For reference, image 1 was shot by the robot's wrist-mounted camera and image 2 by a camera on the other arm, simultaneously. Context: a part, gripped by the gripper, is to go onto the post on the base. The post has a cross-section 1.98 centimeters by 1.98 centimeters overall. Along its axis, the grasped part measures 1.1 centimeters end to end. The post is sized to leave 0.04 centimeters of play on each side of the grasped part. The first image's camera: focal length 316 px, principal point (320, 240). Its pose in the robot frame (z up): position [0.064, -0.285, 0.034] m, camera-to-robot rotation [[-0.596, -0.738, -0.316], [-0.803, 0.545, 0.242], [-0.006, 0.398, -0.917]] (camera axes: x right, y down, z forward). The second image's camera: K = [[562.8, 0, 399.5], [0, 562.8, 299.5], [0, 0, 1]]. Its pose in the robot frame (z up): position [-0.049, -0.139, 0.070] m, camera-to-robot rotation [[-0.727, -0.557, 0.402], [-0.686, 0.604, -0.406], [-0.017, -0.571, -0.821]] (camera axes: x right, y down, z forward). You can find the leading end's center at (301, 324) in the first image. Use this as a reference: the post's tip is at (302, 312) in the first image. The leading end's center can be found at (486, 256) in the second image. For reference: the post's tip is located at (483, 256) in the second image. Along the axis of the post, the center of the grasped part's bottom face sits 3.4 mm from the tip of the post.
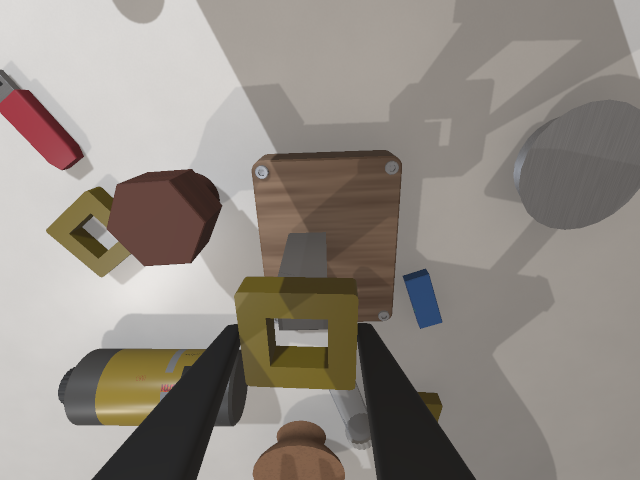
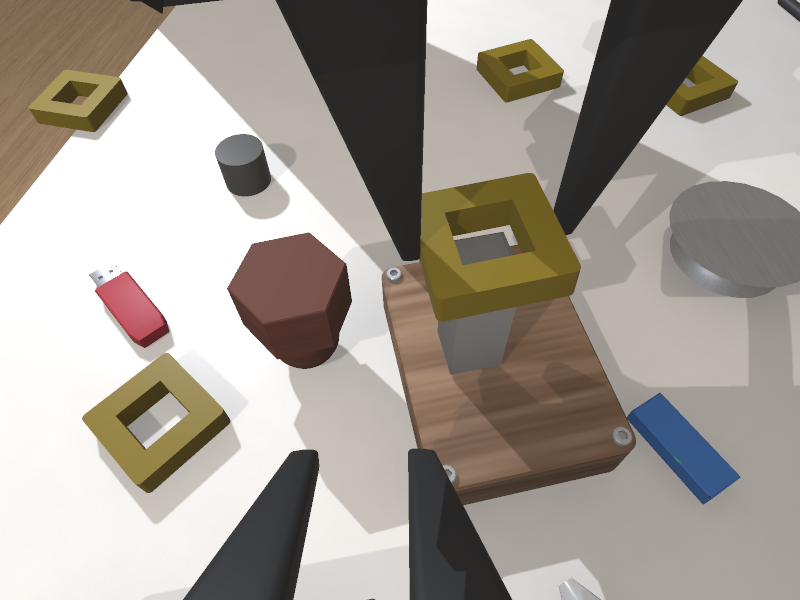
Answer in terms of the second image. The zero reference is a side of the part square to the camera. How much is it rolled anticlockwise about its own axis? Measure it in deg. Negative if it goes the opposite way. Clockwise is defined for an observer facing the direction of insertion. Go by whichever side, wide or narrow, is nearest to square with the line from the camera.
+19
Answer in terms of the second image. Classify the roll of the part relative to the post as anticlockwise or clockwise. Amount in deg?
1° clockwise
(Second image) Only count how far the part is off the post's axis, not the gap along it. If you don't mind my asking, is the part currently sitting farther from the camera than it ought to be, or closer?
closer
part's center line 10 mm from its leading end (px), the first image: (298, 342)
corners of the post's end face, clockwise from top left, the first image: (279, 295), (322, 294), (323, 328), (283, 329)
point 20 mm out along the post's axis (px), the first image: (298, 350)
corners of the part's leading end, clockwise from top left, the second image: (408, 221), (529, 197), (576, 295), (436, 323)
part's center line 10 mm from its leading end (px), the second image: (488, 233)
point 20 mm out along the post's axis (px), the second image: (491, 210)
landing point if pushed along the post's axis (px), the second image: (485, 263)
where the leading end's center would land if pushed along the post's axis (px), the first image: (302, 318)
